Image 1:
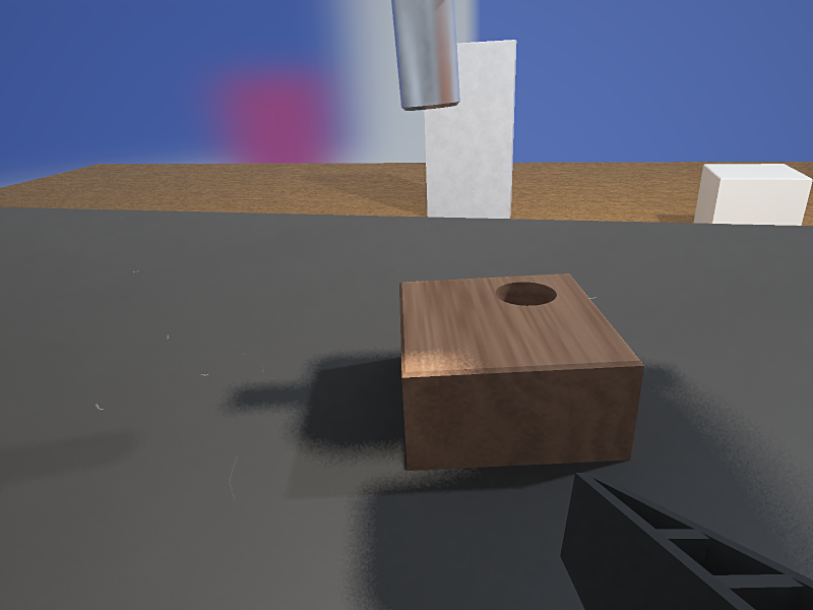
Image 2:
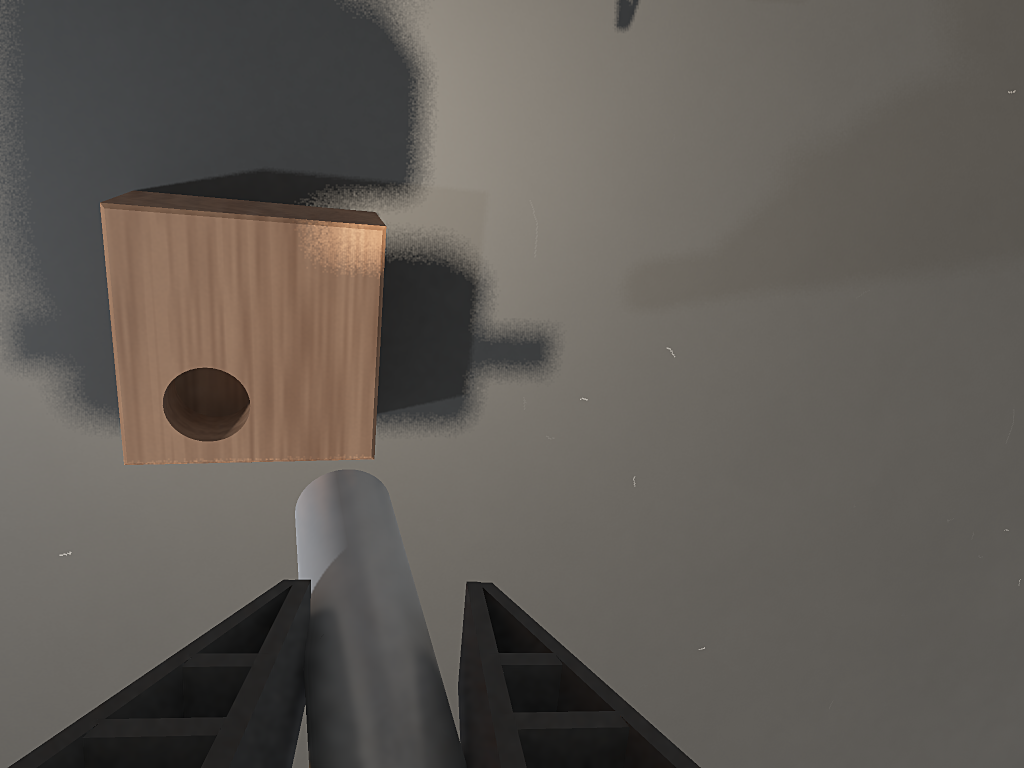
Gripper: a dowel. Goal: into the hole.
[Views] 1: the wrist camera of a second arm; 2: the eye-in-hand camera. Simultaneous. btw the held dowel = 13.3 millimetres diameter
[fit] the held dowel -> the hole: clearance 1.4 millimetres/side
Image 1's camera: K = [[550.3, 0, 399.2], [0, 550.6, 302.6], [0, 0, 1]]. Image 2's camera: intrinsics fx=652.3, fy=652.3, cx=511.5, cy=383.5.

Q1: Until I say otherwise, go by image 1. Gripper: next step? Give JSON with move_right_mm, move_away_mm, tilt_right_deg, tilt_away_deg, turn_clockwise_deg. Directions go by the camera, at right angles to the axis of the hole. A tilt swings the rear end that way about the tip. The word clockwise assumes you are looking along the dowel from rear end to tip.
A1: {"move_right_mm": 23.3, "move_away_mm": 8.0, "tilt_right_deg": 3, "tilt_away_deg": -2, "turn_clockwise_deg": 0}
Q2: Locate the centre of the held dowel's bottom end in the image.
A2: [431, 108]
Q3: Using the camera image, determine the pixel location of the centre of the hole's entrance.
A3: [525, 293]
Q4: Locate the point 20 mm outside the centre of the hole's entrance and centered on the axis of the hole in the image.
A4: [528, 220]
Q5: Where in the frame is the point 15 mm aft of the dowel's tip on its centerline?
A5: [425, 34]
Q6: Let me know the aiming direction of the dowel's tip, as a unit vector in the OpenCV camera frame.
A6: [0.10, 0.93, 0.36]
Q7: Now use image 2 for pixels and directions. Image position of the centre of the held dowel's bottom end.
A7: [343, 506]
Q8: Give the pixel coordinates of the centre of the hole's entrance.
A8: [207, 405]
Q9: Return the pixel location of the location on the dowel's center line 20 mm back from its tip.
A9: [359, 601]
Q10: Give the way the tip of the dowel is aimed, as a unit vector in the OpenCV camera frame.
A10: [-0.32, -0.40, 0.86]
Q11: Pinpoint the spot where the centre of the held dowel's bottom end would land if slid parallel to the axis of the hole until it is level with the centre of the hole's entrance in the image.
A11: [332, 386]
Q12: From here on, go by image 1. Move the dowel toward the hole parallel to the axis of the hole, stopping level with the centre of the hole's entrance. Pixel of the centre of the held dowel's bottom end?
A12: [436, 304]
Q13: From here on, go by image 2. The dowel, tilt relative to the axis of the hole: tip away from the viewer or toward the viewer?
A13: Toward
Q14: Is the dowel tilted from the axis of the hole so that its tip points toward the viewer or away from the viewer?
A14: Toward
